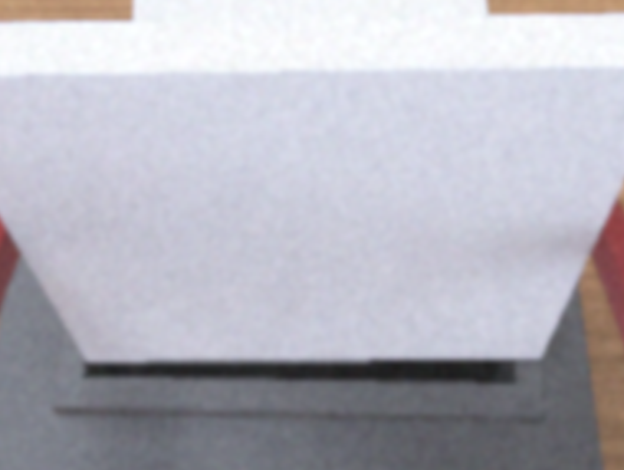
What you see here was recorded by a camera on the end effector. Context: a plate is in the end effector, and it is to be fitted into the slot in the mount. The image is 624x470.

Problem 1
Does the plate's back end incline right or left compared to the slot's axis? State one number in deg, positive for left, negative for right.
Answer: 1
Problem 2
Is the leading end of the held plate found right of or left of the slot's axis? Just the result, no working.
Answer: Right
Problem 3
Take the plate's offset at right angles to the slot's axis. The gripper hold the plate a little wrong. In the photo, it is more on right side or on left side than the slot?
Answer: Right side
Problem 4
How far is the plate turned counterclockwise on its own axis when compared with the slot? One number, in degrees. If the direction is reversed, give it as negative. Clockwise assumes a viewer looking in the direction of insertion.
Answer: 1
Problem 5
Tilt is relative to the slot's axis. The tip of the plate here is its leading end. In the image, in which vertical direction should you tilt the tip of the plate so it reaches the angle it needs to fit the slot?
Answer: Up
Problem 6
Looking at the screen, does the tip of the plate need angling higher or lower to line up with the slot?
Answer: Higher
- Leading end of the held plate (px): [312, 341]
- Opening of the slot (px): [299, 359]
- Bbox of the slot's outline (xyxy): [82, 335, 517, 384]
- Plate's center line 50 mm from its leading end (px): [303, 193]
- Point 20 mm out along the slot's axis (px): [299, 322]
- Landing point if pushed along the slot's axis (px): [312, 361]
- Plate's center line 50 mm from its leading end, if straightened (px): [315, 215]
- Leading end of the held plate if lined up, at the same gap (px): [299, 339]
